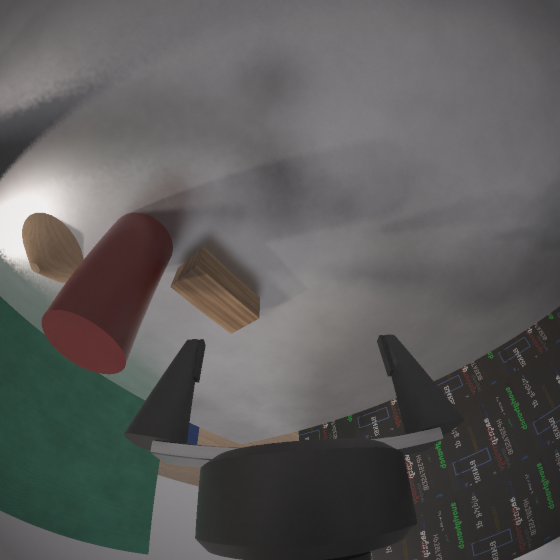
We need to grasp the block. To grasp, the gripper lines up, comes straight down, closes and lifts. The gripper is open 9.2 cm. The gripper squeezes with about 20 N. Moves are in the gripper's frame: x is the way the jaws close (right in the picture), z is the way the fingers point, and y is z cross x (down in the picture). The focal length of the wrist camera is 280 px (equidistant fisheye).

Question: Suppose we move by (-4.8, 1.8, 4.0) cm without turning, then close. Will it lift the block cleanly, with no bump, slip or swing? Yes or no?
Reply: No

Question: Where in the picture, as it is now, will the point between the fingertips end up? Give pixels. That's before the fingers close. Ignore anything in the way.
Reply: (216, 311)

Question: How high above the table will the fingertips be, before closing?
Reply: 2.7 cm
